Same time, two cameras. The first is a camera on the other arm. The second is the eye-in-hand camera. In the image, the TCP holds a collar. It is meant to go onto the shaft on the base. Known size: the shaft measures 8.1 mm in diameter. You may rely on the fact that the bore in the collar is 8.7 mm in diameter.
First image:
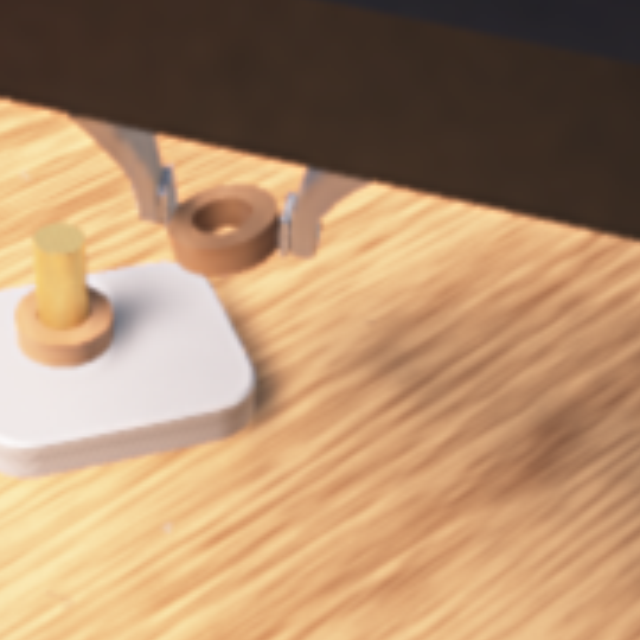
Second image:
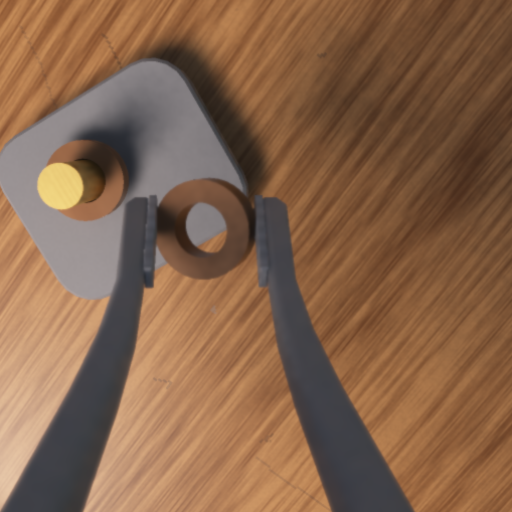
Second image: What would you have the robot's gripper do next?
Tilt the collar's tail end 13° right, pivoting on its leading end. Move the collar 27.3 mm left and 5.8 mm toward the top of the picture. Then push it straight on.

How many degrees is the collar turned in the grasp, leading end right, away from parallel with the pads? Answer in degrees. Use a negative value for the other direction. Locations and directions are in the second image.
19
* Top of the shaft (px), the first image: [59, 238]
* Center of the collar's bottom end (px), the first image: [228, 244]
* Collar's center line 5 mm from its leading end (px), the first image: [221, 215]
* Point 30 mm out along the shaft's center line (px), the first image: [49, 66]
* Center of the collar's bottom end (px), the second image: [210, 226]
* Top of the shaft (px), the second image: [60, 186]
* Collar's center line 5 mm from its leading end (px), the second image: [200, 230]
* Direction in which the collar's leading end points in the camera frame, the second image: [0.29, -0.18, 0.94]
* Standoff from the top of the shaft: 7.9 mm
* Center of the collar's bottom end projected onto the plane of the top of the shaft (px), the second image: [215, 220]
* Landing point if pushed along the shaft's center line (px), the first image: [226, 287]
